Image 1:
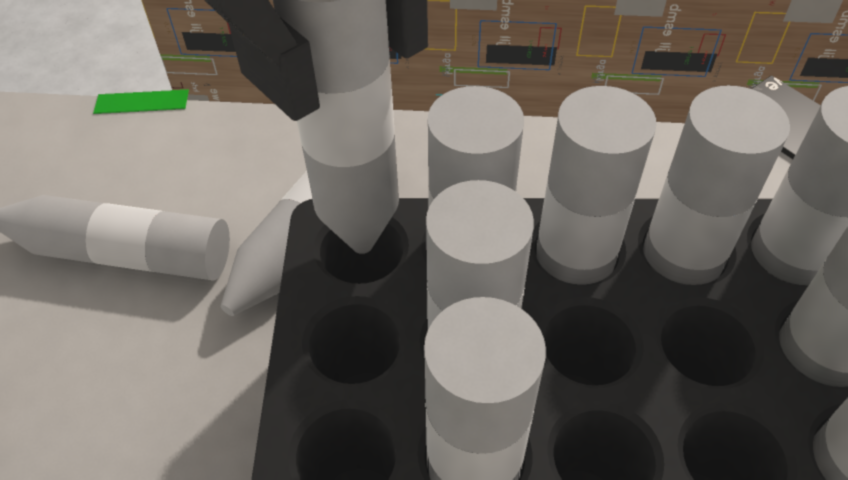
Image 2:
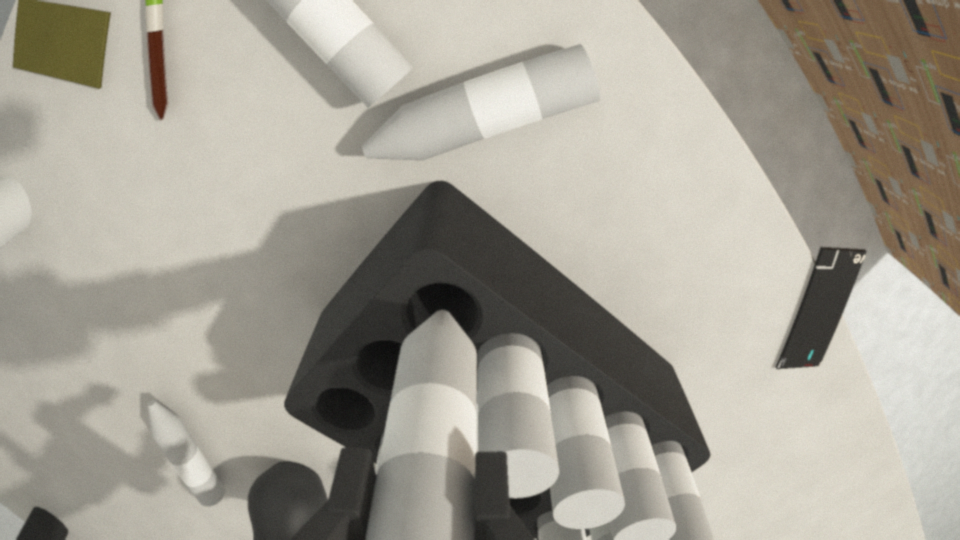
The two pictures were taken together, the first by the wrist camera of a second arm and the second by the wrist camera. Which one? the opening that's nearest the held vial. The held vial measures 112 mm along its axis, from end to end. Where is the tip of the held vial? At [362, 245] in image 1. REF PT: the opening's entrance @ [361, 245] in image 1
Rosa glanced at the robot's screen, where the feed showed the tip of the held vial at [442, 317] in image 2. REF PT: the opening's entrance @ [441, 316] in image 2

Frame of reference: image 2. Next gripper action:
It's lined up and straight, so push it straight in.
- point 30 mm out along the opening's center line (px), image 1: [354, 189]
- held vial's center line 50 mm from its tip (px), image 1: [349, 146]
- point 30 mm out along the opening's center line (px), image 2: [437, 363]
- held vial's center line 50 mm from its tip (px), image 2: [433, 402]
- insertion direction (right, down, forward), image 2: [-0.01, -0.49, 0.87]
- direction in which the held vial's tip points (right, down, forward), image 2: [0.00, -0.49, 0.87]
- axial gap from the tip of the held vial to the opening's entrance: 0.0002 m
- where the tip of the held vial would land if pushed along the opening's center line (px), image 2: [442, 317]
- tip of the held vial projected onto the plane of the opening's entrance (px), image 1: [362, 245]

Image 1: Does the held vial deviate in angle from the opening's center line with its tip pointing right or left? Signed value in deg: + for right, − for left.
0

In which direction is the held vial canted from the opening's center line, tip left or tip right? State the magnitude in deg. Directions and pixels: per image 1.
0 degrees
